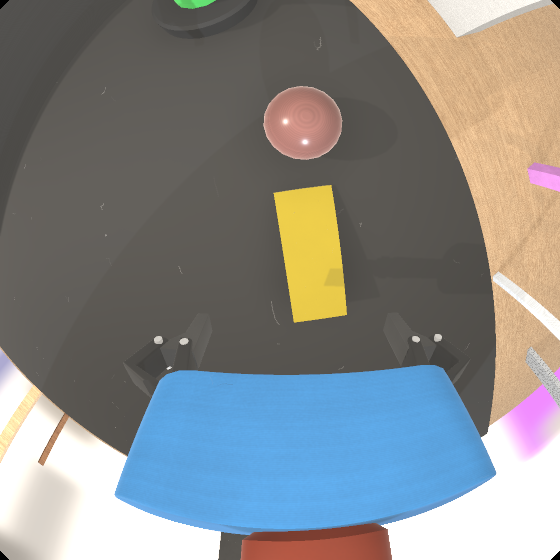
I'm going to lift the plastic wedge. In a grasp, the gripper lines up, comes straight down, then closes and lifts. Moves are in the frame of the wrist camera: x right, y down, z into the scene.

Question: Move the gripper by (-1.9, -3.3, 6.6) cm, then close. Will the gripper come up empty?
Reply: Yes
